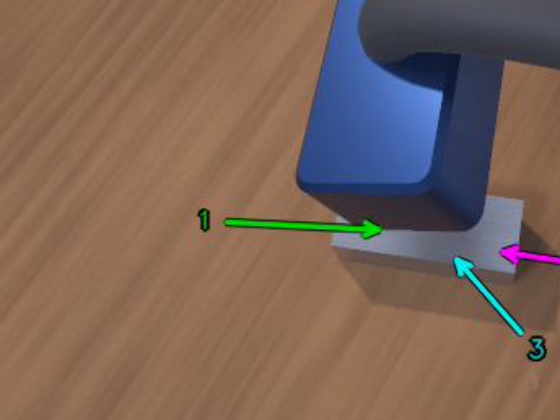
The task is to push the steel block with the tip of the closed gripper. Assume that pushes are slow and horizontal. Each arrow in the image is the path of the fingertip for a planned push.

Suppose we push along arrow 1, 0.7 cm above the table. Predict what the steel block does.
It slides along with almost no turn.
